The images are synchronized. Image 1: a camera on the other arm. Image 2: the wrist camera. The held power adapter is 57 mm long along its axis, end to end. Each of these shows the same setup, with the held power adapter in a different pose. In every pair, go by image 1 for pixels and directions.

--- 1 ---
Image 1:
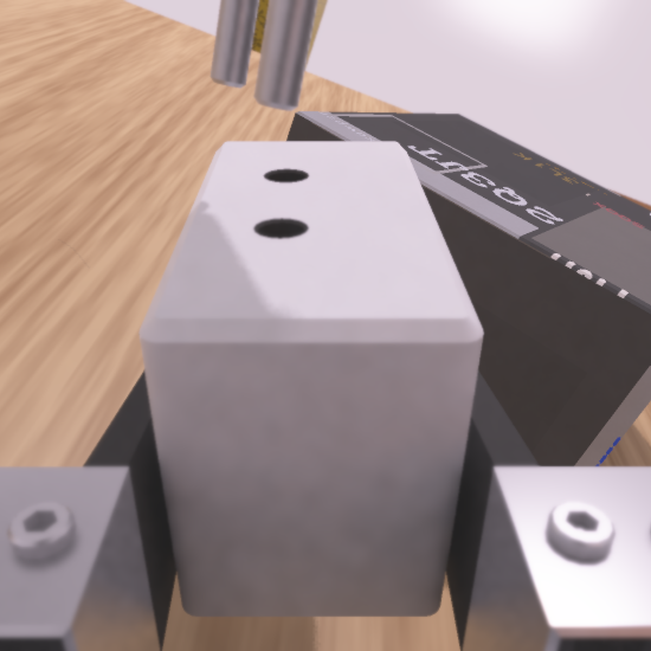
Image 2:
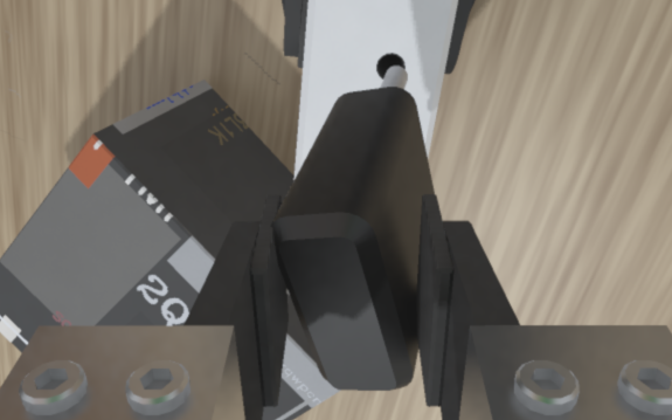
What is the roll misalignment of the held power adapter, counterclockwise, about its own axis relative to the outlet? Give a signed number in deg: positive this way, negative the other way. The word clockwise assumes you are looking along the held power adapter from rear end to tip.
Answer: 20
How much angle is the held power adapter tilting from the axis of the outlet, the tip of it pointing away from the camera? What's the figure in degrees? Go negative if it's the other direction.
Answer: -8
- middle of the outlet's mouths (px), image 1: (284,199)
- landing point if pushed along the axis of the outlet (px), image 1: (254,208)

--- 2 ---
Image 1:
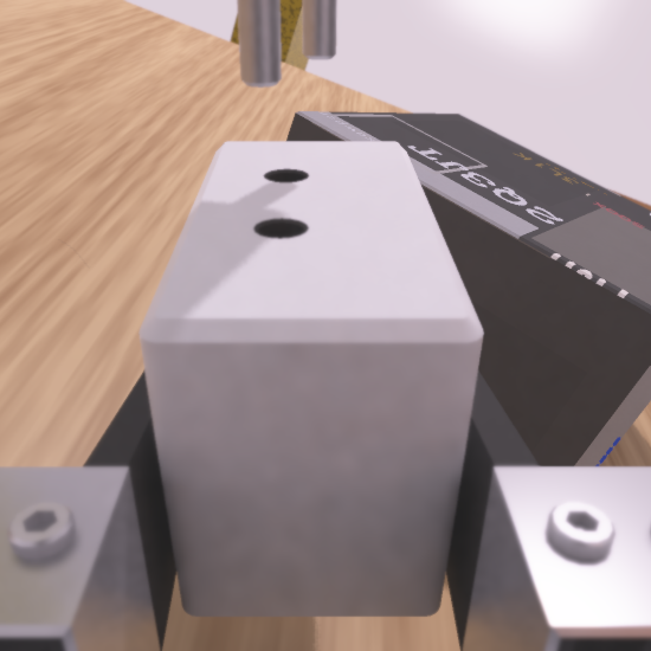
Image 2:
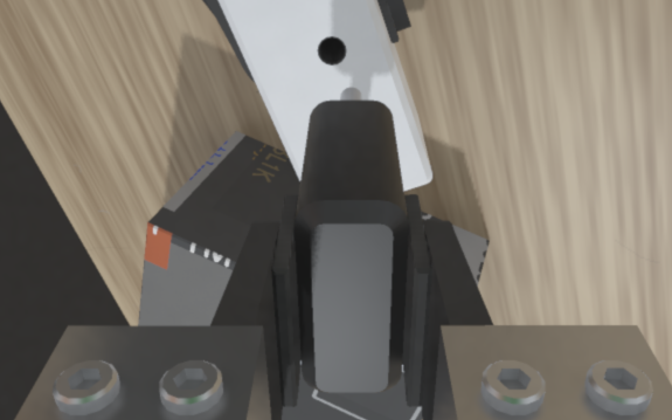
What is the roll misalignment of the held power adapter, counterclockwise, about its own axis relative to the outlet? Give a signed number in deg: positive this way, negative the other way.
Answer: -20
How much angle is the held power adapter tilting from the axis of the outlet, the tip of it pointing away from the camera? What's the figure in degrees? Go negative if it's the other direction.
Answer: 0
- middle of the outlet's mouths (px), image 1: (284,199)
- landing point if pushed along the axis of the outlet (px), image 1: (294,184)

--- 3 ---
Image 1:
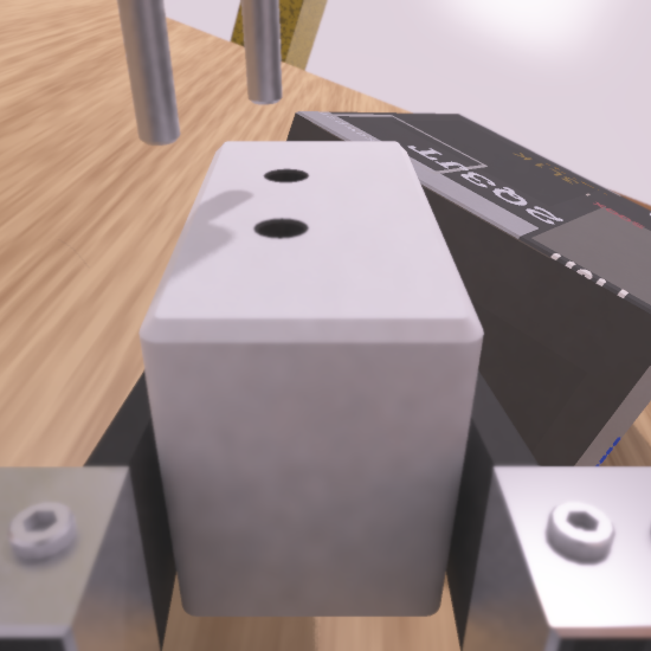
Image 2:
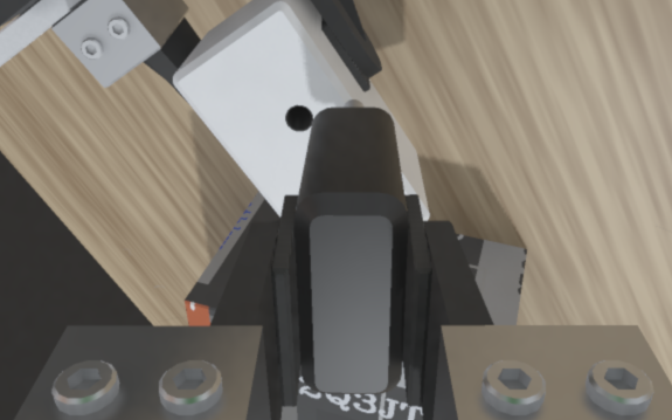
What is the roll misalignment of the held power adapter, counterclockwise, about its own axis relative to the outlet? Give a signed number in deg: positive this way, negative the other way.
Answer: -33
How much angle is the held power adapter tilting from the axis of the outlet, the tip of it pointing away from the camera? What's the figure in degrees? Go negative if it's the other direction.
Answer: 2
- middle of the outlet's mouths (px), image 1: (284,199)
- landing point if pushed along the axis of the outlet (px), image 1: (222,198)
